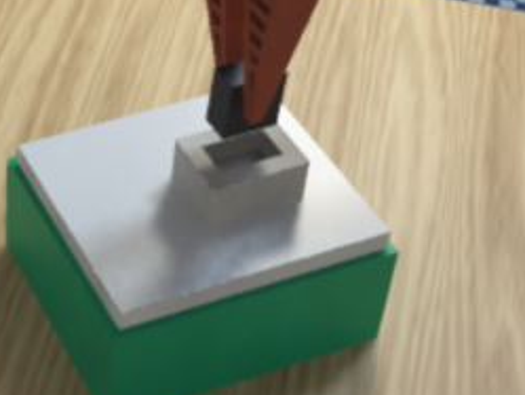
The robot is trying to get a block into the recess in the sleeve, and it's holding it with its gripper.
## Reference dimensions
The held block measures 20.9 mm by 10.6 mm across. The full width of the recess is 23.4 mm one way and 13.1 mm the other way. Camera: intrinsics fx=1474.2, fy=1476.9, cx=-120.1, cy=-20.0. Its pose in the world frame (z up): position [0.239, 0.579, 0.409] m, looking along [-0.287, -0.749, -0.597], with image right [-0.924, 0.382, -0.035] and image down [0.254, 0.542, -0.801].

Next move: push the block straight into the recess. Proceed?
Not yet. Swing the block's upper end 2° left, pivoting on its bottom. Turn it 2° clockwise, as seen from its upper end. Shift the block 1.7 mm right and 2.6 mm towards the camera. Then slide it straight in.
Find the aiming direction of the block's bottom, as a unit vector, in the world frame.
[0.04, 0.00, -1.00]
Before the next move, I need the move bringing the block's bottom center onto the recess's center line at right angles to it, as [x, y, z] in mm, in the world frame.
[0.4, 3.1, 0.0]
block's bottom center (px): (241, 122)
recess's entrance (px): (242, 150)
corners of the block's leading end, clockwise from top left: (205, 120), (259, 105), (277, 125), (222, 140)
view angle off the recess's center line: 48°
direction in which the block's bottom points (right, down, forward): [-0.01, 0.81, 0.59]
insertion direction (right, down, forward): [0.04, 0.80, 0.60]
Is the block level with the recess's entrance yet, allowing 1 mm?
no
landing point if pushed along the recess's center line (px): (237, 144)
